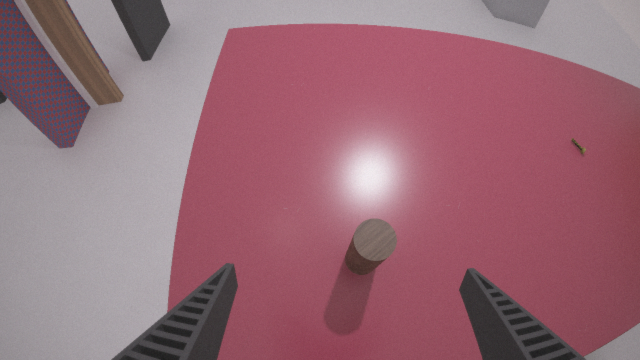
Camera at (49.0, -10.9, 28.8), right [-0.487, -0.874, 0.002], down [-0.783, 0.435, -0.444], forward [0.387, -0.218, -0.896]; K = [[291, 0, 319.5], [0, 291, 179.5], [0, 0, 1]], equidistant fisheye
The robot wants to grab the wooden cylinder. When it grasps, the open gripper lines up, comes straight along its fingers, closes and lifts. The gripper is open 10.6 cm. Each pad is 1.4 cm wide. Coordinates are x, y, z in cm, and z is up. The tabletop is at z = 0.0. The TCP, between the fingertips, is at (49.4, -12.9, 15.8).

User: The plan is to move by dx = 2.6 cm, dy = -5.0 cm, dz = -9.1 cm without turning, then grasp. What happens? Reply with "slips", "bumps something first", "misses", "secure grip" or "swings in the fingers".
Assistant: secure grip

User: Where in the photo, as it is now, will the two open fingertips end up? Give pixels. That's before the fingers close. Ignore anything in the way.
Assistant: (311, 233) and (439, 235)

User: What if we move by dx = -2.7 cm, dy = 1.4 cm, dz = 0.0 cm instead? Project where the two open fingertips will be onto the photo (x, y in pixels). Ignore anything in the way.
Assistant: (235, 342) and (469, 341)

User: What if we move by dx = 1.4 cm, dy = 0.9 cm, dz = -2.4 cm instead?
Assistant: (223, 265) and (417, 273)

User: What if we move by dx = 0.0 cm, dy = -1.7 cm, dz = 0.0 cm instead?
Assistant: (269, 258) and (486, 259)

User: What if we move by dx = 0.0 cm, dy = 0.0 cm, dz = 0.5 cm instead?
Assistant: (233, 273) and (467, 277)
